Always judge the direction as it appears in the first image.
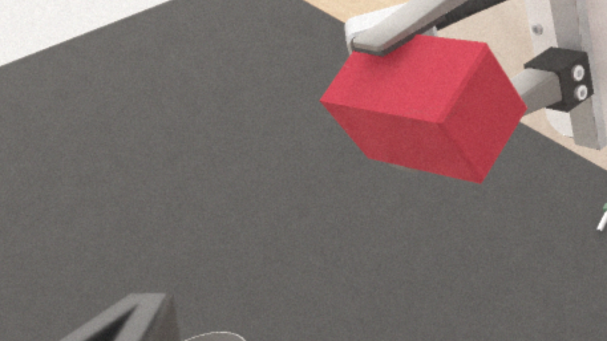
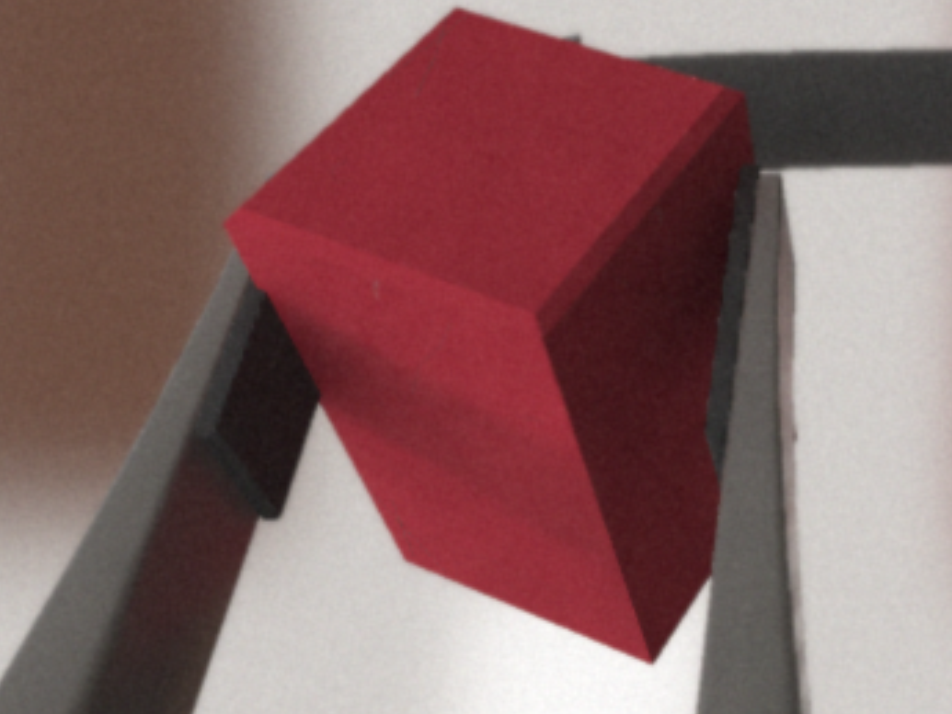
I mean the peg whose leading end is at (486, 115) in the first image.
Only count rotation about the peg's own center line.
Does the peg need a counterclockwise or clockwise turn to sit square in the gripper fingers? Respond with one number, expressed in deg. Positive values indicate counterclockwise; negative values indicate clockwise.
-24
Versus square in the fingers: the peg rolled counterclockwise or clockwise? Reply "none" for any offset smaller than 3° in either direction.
counterclockwise
